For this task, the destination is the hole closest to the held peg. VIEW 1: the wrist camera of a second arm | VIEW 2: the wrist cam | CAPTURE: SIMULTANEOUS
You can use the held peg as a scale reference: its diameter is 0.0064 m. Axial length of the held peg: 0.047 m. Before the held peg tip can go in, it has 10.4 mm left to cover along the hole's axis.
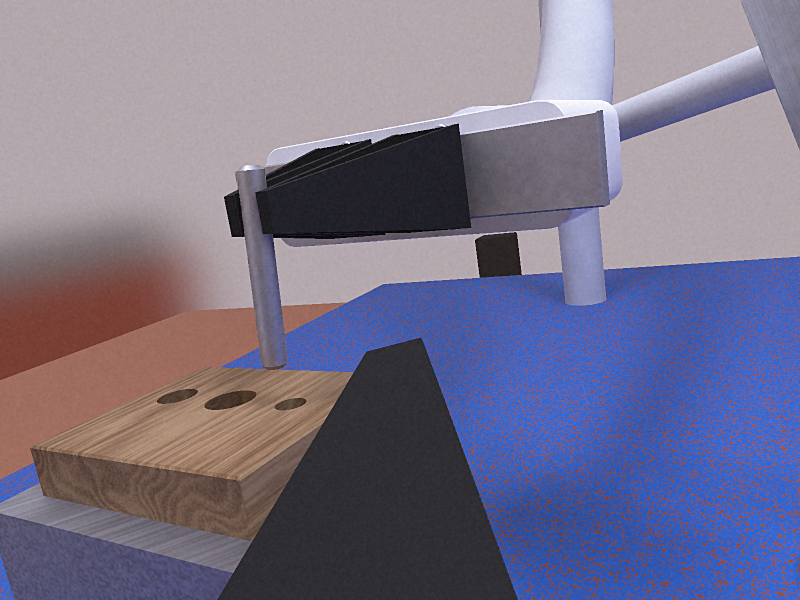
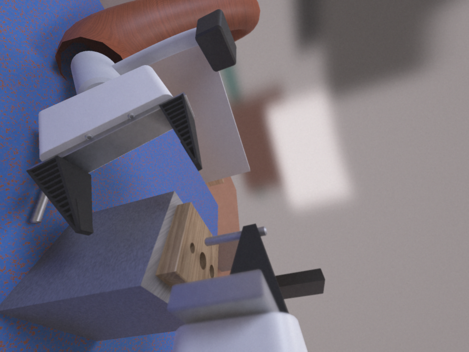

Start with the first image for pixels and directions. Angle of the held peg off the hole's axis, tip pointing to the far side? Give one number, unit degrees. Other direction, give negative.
0
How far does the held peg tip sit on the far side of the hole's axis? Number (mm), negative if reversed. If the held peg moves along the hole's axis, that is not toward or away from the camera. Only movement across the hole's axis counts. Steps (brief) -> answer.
The first image: tip at [275, 367], hole at [290, 404]
The second image: tip at [205, 242], hole at [192, 248]
Let g be the gap along the axis, d the offset away from the first image's camera, and s the offset to the right in the first image
s ≈ -1.9 mm
In the first image it looks 9.3 mm out along the axis: 0.95 g + 0.32 d = 9.3
In the second image it looks -2.2 mm across the axis (down is positive): 0.99 d + 0.15 s = -2.2
Solving: g = 10.4 mm, d = -1.9 mm
So: -1.9
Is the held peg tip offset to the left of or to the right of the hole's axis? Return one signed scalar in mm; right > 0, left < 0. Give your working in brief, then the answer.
Tip at [275, 367], hole at [290, 404]
Gap along the axis ≈ 10.4 mm
Pushed straight in, it lands at [283, 408]
Its miss has a component of 7.9 px left
Scale that way ≈ 4.18 px/mm
Offset = 7.9 / 4.18 = 1.9 mm
So: -1.9
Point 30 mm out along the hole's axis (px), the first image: [267, 284]
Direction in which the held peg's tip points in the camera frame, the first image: [0.09, 0.98, 0.18]
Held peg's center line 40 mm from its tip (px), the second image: [256, 232]
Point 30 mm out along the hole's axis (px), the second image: [230, 240]
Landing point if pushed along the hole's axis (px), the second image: [193, 244]
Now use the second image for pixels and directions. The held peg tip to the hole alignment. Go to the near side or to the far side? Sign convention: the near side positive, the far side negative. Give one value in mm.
1.6
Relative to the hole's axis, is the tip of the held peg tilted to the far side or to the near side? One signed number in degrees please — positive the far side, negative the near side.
4
